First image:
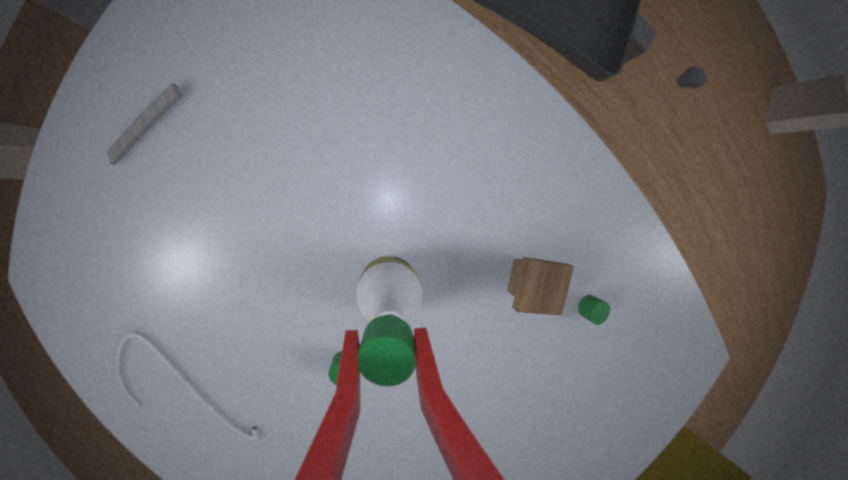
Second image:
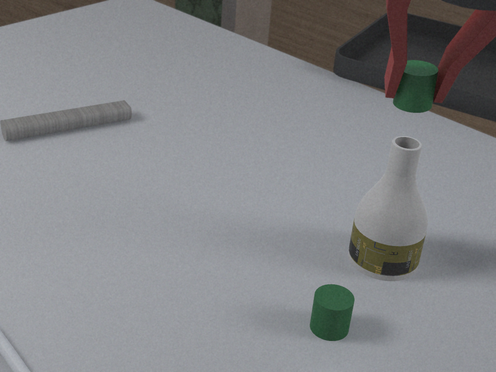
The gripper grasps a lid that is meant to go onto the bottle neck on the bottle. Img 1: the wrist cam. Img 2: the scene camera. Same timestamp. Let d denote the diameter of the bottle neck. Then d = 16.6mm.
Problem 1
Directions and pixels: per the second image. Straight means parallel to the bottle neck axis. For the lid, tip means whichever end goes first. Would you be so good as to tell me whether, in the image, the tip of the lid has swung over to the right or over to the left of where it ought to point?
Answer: It has swung 2° over to the right.

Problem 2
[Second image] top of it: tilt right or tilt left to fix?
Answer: right

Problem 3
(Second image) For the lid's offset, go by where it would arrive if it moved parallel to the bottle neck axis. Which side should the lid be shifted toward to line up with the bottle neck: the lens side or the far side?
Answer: the lens side

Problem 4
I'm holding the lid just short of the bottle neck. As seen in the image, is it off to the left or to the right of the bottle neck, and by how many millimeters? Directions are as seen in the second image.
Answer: To the left, 2 mm

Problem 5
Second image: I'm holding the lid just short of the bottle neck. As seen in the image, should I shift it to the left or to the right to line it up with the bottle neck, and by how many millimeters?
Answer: To the right, 2 mm

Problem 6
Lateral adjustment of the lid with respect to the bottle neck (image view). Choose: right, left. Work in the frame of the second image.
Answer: Right
